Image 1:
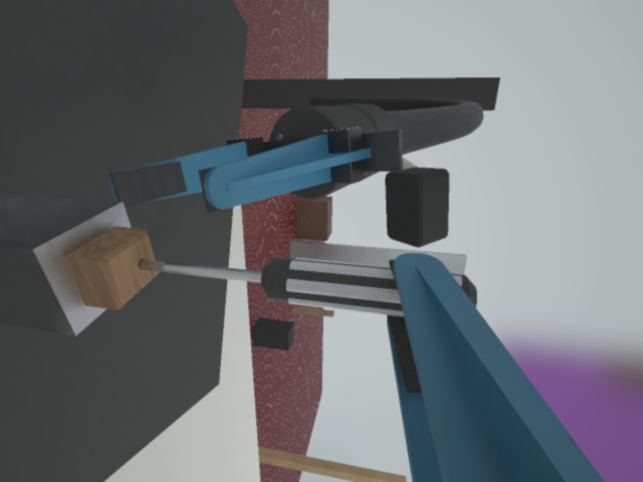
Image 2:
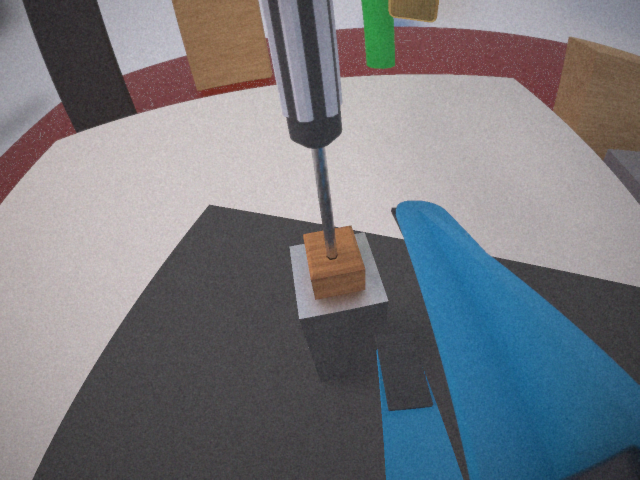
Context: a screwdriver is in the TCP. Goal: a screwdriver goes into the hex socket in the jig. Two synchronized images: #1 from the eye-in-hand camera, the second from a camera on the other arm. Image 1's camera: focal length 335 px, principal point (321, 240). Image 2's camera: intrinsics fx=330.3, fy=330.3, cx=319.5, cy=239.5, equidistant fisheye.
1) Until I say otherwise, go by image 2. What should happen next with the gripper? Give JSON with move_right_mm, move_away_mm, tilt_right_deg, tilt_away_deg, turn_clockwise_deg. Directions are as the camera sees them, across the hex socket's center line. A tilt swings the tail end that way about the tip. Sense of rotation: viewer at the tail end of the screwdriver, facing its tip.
{"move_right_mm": 0.0, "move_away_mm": -0.2, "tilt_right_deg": 0, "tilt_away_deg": 0, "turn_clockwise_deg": 0}
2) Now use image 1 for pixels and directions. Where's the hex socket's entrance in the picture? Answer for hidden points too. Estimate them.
(142, 264)
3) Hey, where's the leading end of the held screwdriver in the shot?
(142, 264)
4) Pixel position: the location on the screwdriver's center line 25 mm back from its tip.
(204, 271)
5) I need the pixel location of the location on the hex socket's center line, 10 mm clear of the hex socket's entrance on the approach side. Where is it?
(166, 266)
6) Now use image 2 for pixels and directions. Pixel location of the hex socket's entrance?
(332, 255)
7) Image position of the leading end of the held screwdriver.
(332, 254)
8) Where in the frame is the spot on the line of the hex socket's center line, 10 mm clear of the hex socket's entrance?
(329, 237)
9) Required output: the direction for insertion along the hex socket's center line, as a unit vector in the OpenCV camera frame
[0.11, 0.68, 0.73]
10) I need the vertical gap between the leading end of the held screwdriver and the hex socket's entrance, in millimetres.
0.2
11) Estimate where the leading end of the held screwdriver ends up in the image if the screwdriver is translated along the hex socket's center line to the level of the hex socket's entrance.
(332, 255)
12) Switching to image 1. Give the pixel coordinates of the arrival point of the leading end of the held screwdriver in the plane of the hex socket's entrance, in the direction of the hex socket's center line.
(142, 264)
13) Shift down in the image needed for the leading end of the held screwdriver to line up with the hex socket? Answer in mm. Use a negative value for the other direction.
-0.1
